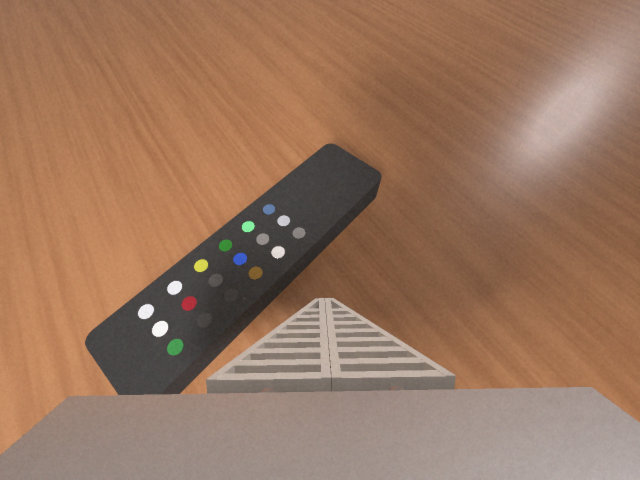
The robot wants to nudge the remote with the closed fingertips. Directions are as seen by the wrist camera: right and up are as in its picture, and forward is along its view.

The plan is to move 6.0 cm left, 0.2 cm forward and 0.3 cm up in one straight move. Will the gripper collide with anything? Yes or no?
Yes

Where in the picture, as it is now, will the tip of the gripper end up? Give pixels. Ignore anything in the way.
[206, 307]

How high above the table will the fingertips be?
1.0 cm
